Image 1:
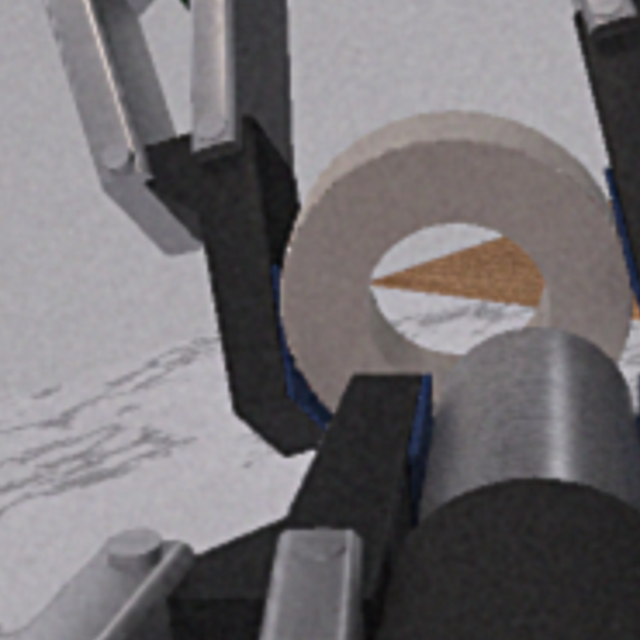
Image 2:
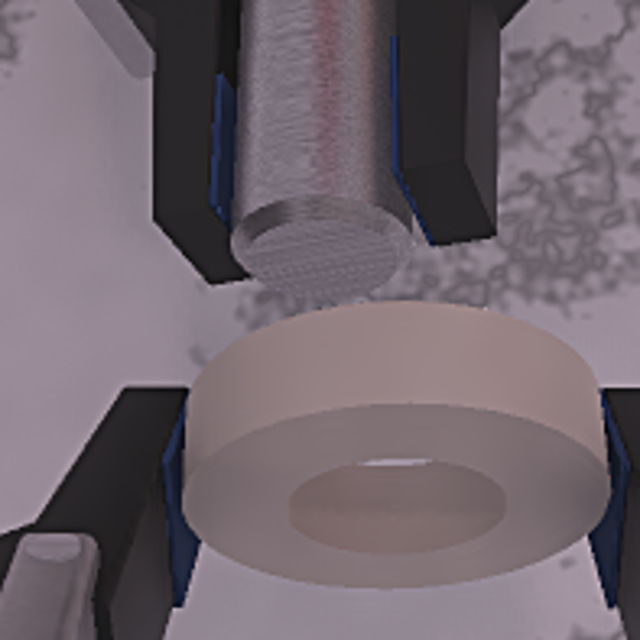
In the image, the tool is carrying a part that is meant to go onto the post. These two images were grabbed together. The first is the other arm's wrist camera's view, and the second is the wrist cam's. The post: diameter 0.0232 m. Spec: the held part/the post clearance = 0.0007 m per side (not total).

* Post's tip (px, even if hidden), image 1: (535, 412)
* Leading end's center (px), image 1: (457, 310)
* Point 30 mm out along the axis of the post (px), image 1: (535, 323)
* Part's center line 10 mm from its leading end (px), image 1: (458, 281)
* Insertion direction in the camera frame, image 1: [0.00, 0.45, -0.89]
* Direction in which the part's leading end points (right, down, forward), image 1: [0.04, 0.52, -0.85]
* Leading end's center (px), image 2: (394, 417)
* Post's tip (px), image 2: (322, 261)
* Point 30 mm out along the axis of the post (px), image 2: (319, 480)
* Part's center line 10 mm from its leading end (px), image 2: (396, 495)
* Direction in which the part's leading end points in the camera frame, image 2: [-0.03, -0.89, 0.45]
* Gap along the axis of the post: 25 mm
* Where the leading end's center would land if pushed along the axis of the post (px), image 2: (392, 232)
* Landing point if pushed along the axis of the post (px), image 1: (446, 383)
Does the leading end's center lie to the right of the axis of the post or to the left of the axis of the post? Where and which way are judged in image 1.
Left
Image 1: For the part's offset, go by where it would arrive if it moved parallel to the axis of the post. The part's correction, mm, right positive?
11 mm
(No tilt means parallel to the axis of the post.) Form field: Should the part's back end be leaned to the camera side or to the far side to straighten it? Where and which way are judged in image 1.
The back end should be leaned 4° to the far side.
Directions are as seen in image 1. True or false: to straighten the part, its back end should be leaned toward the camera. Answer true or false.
false
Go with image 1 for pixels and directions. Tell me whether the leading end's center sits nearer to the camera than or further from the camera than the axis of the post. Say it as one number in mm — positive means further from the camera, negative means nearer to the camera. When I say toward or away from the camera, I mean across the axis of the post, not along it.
-3
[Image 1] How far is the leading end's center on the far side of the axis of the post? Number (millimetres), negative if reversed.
-3
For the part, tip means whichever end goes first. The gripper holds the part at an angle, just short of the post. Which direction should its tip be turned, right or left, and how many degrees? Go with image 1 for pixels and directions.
Left, 3 degrees
